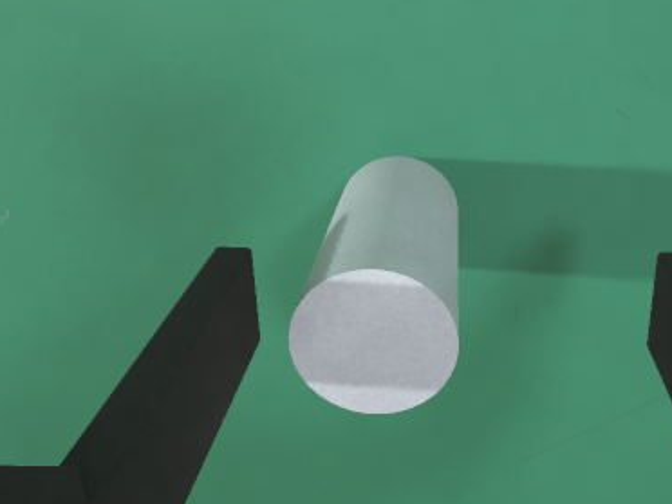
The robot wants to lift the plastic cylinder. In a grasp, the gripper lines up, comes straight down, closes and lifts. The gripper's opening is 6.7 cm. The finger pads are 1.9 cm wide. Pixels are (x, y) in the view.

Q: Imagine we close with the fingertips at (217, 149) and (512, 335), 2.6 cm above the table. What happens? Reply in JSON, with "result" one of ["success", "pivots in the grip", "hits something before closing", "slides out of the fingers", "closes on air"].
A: {"result": "success"}
